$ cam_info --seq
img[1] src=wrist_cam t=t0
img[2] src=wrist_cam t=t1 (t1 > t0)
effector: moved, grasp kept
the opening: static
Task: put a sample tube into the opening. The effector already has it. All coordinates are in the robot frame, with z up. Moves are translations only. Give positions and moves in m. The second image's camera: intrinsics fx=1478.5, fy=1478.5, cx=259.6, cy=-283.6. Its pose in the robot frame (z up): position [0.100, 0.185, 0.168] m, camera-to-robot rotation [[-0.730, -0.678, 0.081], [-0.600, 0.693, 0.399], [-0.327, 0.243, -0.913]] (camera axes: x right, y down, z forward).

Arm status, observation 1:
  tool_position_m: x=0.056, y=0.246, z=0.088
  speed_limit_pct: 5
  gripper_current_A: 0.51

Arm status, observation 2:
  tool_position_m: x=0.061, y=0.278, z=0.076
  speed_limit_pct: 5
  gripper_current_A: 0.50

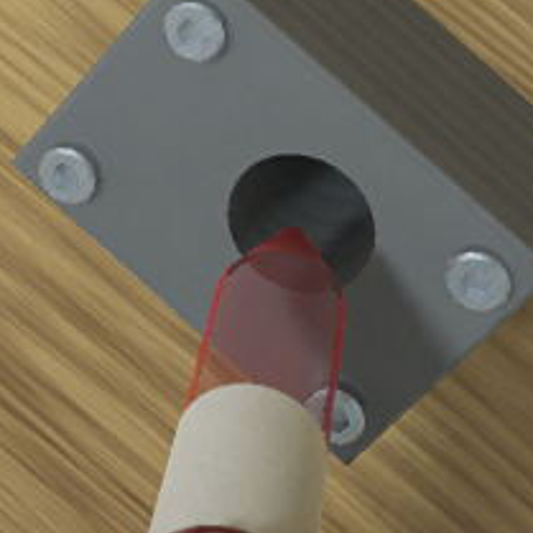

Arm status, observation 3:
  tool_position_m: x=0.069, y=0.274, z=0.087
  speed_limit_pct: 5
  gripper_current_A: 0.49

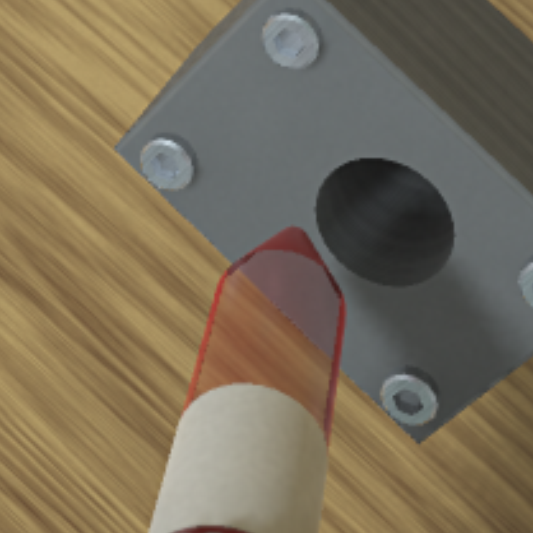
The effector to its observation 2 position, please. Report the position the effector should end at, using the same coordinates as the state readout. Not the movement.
x=0.061, y=0.278, z=0.076
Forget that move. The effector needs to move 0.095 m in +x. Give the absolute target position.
x=0.164, y=0.274, z=0.087
